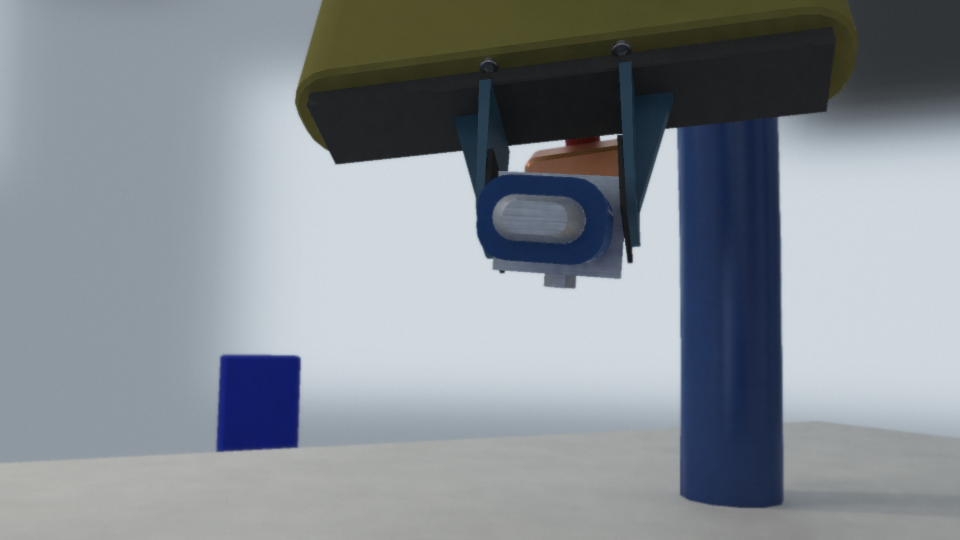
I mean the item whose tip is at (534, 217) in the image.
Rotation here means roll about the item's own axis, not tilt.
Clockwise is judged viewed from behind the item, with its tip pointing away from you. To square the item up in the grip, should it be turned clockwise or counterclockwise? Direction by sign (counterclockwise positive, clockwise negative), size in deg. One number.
-8

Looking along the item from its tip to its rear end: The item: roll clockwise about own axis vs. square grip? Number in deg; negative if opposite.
8

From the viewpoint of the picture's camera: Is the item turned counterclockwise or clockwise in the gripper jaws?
Clockwise

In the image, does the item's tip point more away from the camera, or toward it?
Toward

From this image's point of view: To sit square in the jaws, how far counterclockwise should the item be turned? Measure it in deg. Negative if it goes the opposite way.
8
